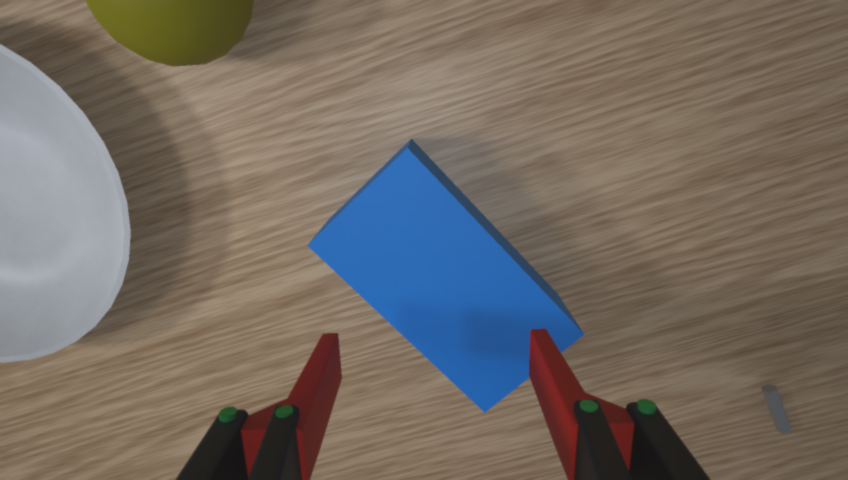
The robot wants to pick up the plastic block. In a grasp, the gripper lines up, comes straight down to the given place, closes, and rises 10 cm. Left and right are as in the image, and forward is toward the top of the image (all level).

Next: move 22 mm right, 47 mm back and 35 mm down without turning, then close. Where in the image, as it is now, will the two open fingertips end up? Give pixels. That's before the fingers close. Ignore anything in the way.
(405, 408) and (556, 405)

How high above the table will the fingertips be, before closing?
50 mm

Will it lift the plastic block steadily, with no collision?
No

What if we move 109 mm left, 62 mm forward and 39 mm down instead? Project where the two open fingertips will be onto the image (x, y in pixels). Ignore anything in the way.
(84, 173) and (253, 168)

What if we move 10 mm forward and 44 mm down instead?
(355, 286) and (511, 283)

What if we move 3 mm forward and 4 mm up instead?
(337, 353) and (532, 349)

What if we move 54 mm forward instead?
(332, 214) and (539, 209)
